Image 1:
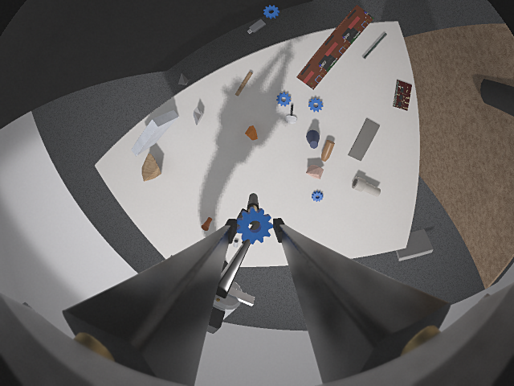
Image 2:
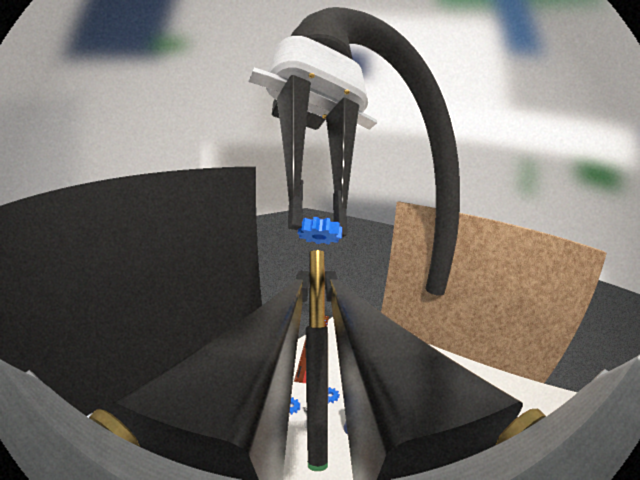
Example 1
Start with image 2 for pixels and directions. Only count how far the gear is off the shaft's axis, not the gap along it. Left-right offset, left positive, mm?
-1 mm
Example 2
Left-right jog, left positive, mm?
1 mm
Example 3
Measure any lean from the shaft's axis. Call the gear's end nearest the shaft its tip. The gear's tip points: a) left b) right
a
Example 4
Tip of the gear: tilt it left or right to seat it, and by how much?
Right by 5.7°
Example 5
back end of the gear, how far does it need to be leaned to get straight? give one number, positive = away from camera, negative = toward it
-3.5°
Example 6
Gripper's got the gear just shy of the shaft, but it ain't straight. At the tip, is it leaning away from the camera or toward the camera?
Toward
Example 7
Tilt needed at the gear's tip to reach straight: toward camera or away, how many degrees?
Away, 3.5°
